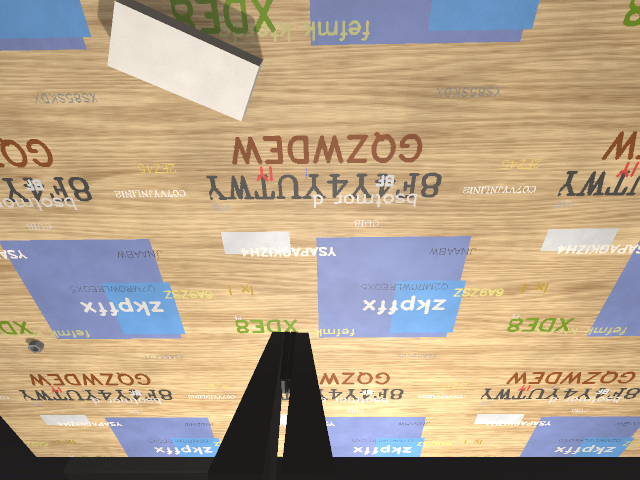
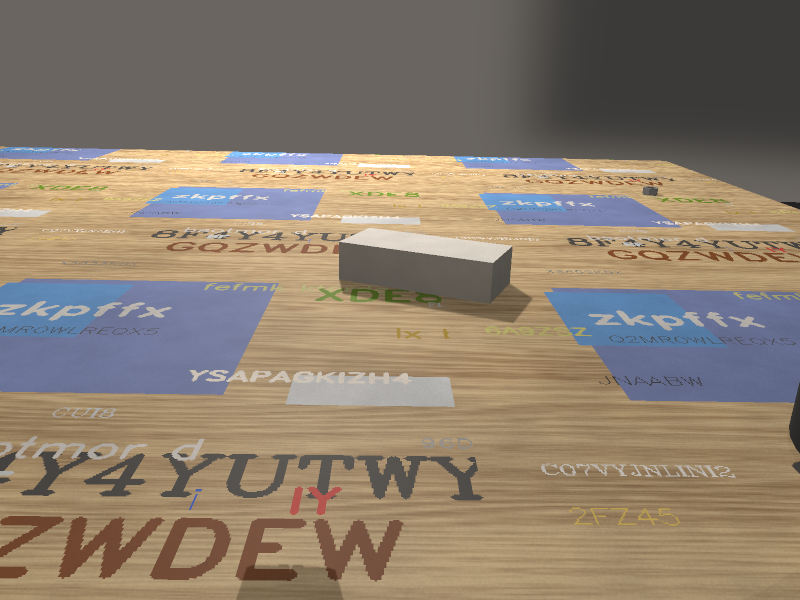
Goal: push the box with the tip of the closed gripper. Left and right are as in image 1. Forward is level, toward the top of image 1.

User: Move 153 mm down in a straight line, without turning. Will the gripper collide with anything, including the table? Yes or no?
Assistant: No
